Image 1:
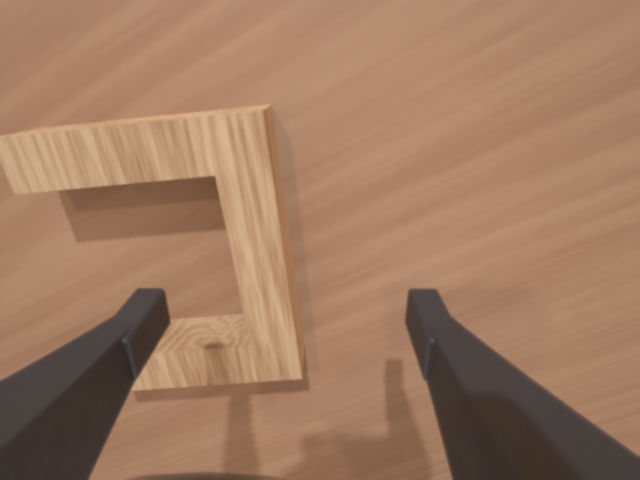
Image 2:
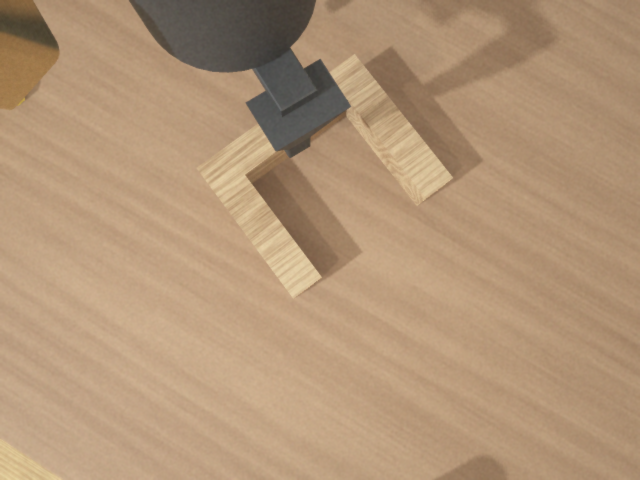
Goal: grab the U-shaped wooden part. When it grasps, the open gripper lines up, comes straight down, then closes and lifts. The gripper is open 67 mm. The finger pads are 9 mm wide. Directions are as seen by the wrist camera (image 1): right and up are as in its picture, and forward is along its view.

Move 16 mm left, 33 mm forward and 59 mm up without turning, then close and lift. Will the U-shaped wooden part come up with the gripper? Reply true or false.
false

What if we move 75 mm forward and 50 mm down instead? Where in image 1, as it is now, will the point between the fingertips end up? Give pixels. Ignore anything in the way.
[300, 385]

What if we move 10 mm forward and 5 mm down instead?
[289, 315]
